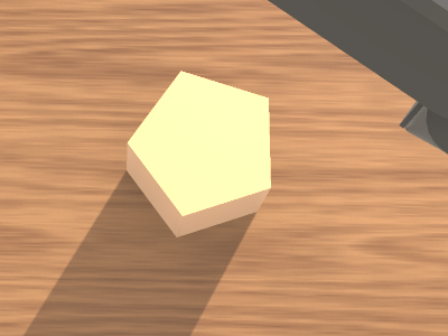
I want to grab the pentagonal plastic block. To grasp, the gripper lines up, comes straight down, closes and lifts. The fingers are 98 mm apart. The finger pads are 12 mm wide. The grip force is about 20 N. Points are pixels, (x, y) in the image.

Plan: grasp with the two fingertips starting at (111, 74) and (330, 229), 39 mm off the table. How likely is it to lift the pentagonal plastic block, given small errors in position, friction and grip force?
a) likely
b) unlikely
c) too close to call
a
